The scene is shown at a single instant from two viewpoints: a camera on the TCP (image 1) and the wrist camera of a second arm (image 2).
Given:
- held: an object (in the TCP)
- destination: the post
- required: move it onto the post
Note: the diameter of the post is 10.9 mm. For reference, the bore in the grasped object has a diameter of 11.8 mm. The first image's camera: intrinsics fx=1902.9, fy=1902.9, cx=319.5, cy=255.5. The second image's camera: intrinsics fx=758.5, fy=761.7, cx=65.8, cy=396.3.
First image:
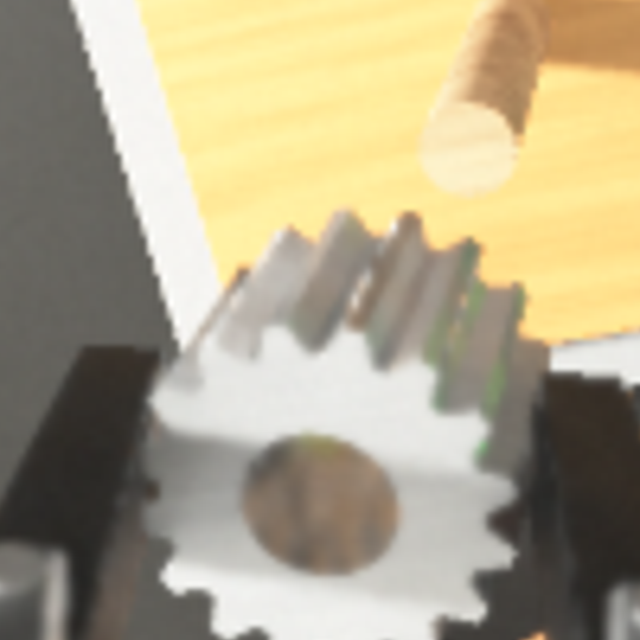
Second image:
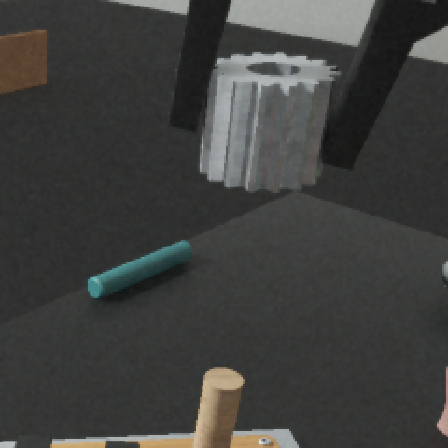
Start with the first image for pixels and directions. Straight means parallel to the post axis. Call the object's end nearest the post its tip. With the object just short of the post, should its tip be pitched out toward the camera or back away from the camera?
Back away from the camera
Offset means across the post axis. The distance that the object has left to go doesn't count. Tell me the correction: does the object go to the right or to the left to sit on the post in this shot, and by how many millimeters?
To the right, 0.8 millimeters
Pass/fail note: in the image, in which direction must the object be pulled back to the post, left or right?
Right
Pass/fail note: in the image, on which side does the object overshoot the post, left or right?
Left
